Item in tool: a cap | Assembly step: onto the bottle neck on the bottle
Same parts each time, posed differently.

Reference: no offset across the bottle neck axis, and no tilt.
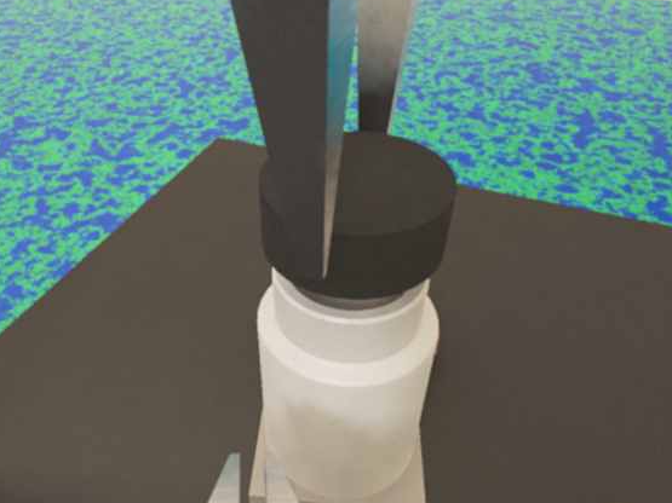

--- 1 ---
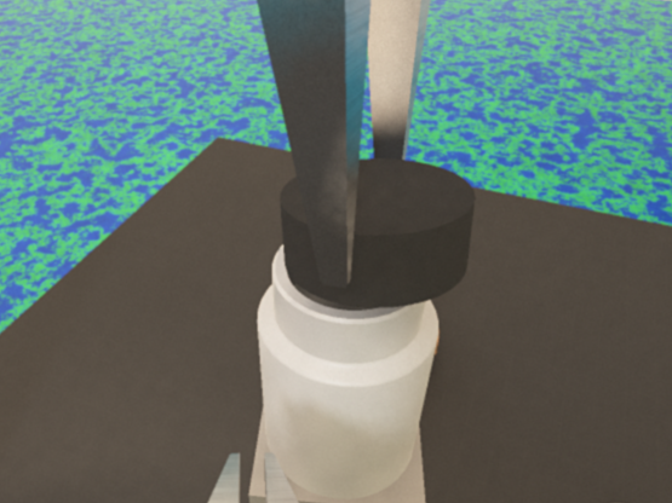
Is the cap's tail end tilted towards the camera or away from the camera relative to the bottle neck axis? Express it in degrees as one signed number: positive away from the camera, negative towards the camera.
9.6

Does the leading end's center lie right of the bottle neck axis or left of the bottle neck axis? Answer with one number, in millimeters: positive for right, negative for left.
7.1

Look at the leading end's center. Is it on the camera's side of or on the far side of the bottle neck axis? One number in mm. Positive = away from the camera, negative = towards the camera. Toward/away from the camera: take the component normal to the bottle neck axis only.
-1.6
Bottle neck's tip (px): [349, 265]

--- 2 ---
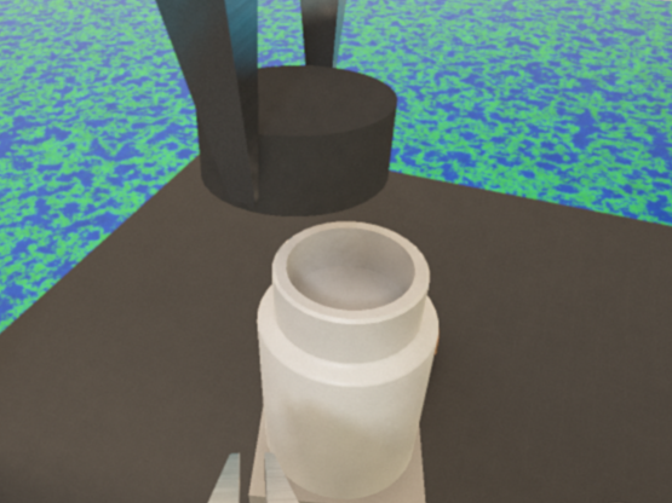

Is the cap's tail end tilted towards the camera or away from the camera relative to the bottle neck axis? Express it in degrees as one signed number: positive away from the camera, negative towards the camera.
4.5

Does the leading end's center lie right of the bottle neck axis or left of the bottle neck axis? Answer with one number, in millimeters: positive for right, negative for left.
-17.9

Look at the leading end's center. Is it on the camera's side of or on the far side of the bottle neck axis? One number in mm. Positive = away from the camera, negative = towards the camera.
6.2
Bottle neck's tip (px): [349, 265]

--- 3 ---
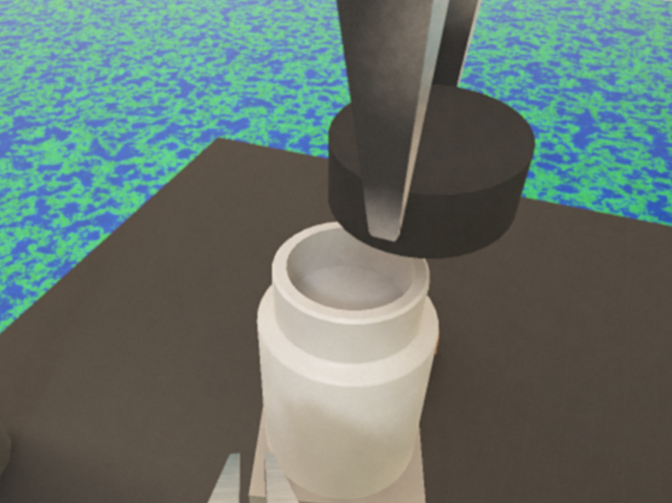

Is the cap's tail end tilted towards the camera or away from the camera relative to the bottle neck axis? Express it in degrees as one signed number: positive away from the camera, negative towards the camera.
-5.1

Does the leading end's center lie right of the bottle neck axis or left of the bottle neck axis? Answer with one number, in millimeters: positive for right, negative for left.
18.8

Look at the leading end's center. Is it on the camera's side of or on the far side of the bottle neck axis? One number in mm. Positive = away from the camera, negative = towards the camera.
11.1
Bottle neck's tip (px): [349, 265]

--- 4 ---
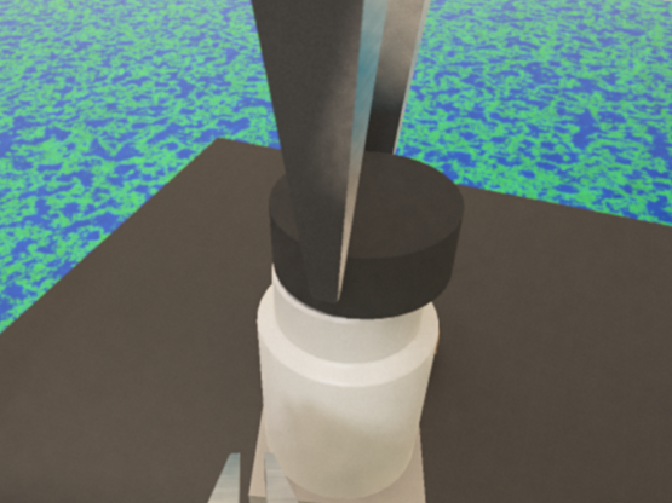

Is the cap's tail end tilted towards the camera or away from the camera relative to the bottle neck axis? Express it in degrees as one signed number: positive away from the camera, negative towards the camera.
0.3

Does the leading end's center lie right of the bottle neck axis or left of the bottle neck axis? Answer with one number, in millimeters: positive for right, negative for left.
3.2

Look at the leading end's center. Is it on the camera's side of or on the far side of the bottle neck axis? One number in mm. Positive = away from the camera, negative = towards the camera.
-1.0
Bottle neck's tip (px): [349, 265]

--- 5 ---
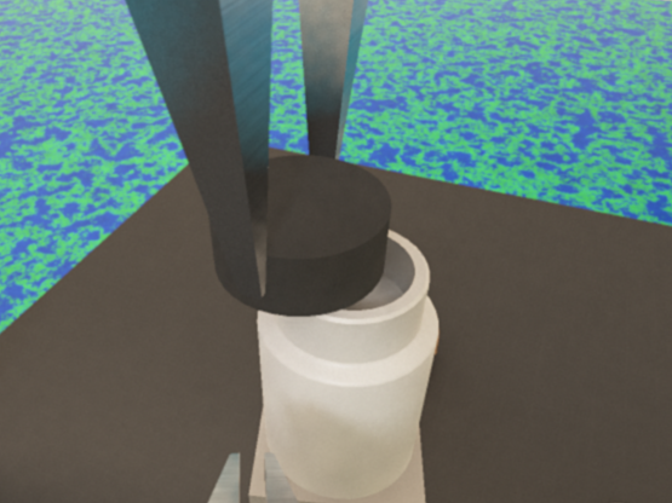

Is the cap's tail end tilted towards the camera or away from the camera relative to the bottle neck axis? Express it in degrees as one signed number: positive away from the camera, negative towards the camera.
0.0

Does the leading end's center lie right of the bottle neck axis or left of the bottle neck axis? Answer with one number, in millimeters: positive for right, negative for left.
-16.5

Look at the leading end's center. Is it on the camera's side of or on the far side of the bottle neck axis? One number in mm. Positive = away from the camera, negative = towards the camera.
2.8
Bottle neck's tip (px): [349, 265]

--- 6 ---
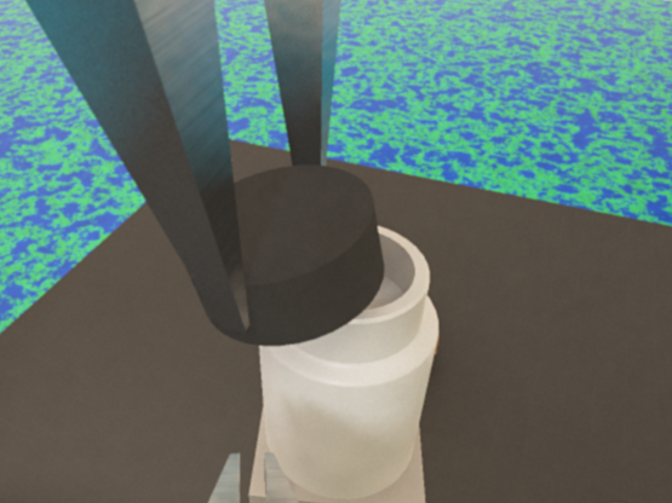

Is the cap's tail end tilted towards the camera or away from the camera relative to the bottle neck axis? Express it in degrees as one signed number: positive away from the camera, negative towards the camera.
0.6

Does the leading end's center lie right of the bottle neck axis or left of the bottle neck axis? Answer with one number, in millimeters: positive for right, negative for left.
-17.9

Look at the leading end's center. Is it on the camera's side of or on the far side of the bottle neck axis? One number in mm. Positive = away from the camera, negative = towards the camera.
-13.3
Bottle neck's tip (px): [349, 265]

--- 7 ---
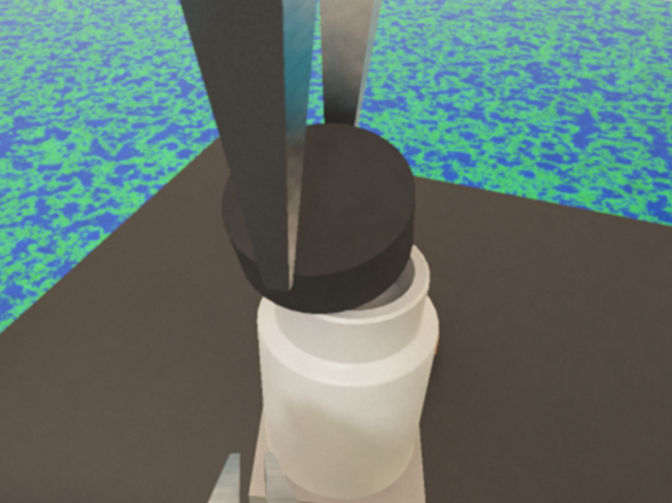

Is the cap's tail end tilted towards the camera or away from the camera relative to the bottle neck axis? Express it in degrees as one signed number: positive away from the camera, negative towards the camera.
-17.8

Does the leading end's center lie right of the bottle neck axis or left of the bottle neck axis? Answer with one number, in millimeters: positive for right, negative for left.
-8.8

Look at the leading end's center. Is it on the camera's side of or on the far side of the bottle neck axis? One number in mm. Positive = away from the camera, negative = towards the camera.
2.8
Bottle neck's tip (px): [349, 265]
